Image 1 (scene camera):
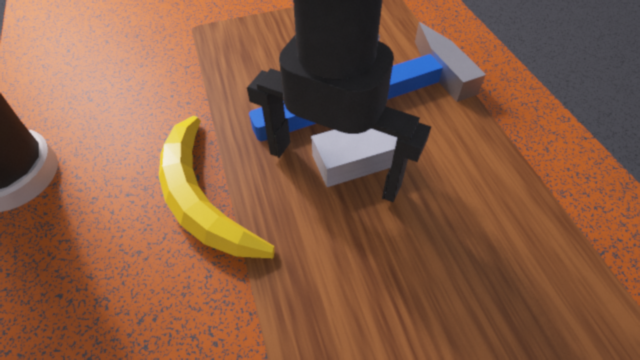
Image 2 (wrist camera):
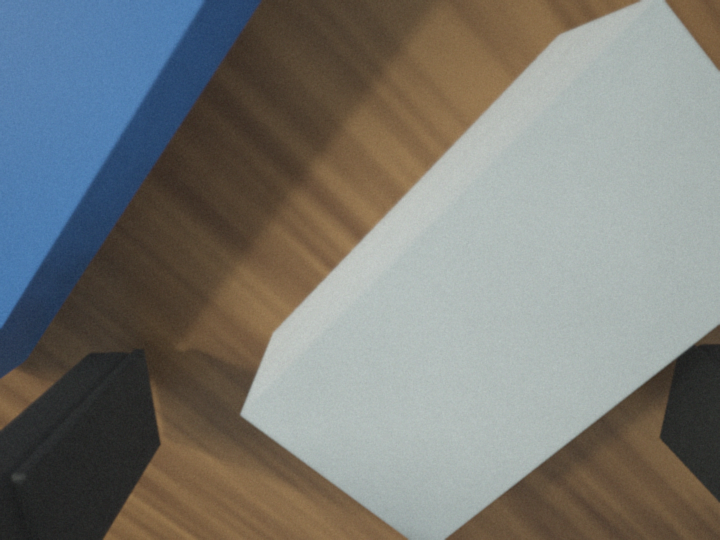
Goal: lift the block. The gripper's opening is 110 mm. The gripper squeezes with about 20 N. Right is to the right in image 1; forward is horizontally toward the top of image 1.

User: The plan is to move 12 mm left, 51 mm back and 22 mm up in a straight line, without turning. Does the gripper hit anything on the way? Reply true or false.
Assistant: false
